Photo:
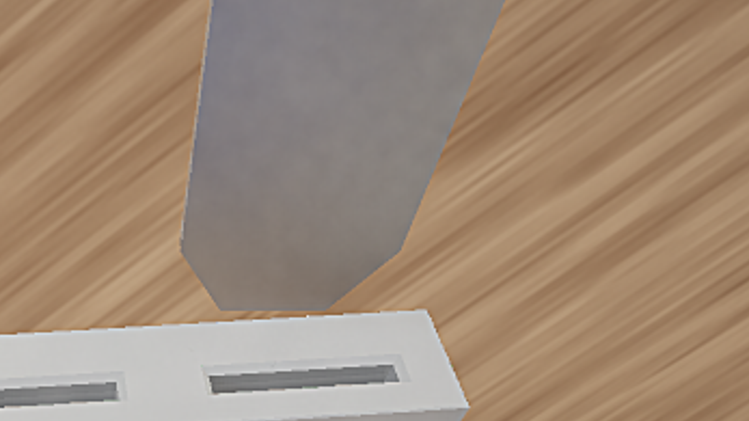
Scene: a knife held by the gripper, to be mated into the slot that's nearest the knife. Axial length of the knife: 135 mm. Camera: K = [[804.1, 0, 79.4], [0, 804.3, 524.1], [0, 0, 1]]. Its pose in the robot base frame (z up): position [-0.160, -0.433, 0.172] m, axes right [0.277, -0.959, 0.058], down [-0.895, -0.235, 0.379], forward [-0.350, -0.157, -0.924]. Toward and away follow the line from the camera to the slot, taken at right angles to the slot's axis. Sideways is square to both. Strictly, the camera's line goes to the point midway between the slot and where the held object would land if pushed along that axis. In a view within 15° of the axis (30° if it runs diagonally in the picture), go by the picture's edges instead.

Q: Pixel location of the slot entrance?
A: [306, 374]
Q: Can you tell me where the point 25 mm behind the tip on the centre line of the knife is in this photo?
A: [336, 70]
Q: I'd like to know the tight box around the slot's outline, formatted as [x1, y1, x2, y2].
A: [209, 359, 402, 389]
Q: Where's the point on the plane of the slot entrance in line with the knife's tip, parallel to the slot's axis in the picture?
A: [252, 375]
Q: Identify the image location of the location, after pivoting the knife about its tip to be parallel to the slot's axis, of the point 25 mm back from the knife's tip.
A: [343, 72]
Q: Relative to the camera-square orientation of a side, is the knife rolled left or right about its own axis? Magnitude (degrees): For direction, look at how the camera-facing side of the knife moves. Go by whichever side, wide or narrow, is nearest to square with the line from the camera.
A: Right, 18 degrees
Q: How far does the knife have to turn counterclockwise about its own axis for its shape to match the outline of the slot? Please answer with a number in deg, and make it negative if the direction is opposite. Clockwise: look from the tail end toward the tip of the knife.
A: 5
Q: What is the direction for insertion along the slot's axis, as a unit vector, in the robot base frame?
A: [-0.76, -0.24, -0.60]
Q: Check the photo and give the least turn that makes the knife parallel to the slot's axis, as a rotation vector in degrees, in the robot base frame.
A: [1, 0, -1]
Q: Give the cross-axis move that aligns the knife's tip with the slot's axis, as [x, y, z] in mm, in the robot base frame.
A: [1.9, -6.1, 0.0]
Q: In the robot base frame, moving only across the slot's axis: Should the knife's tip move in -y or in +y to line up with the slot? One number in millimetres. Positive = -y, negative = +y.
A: 6.1
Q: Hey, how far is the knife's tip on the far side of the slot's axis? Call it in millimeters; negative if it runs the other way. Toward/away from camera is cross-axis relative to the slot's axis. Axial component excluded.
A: -2.7
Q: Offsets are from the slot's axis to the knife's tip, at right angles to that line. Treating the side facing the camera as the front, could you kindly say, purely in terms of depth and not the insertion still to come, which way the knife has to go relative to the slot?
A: Toward the back
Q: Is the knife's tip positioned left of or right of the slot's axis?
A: Left
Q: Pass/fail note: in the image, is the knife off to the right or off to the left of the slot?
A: Off to the left
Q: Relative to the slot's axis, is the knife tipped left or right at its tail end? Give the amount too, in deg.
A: Left, 1 degree
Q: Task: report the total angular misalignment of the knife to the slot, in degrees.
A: 1 degree
